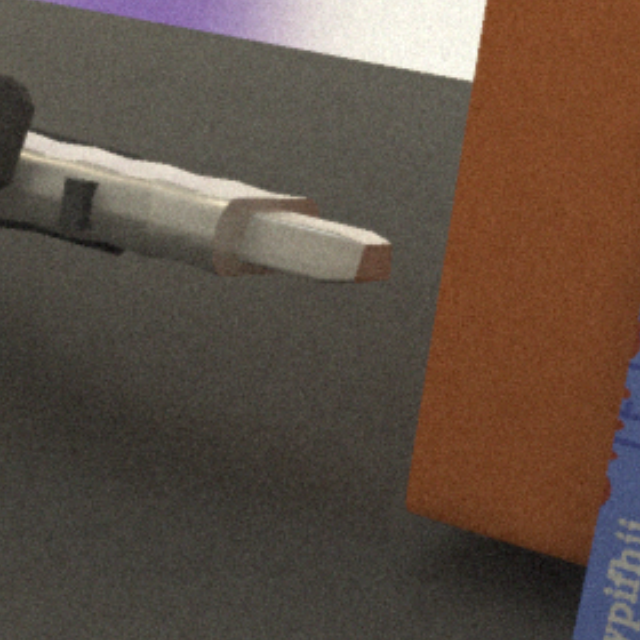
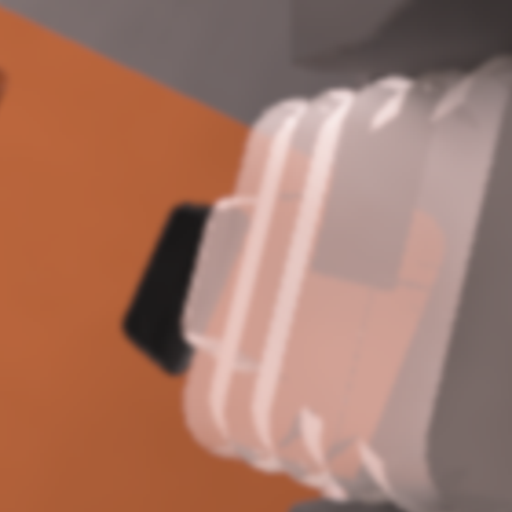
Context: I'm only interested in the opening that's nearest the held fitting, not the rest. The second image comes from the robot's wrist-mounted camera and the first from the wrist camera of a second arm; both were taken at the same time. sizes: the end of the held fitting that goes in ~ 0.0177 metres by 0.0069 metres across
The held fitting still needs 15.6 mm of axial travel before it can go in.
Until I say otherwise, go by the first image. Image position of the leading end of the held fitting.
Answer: [375, 262]

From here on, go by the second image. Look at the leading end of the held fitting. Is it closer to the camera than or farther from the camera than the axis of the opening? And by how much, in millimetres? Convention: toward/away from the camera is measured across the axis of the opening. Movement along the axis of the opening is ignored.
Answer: Closer, 0.3 mm

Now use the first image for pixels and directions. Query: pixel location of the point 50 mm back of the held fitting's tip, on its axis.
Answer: [66, 185]

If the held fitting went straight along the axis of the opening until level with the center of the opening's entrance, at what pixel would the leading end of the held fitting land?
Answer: [482, 289]

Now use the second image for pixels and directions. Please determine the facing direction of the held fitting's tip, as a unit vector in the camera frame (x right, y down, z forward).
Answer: [-0.46, 0.00, 0.89]

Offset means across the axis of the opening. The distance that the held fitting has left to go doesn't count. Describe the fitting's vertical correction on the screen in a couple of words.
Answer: Move it down

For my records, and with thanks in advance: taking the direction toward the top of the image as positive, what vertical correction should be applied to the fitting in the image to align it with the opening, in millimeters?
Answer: -0.8 mm

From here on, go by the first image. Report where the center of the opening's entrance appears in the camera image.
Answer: [483, 292]

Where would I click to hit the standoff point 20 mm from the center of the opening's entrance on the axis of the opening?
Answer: [347, 258]

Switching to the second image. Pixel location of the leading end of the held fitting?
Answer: [221, 276]

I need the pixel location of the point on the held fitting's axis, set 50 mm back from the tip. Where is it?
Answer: [410, 283]

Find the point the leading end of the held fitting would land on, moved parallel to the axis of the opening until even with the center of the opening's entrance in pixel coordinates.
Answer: [180, 274]

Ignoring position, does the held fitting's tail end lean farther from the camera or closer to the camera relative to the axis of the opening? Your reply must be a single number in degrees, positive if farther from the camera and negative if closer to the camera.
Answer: 0

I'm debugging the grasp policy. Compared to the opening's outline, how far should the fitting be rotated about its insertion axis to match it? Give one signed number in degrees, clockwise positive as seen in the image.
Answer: 9°

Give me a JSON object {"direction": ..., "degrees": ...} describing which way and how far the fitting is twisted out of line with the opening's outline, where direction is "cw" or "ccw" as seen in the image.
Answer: {"direction": "ccw", "degrees": 9}

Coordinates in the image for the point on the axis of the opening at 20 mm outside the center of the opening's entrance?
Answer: [237, 284]

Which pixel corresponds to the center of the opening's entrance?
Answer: [182, 281]
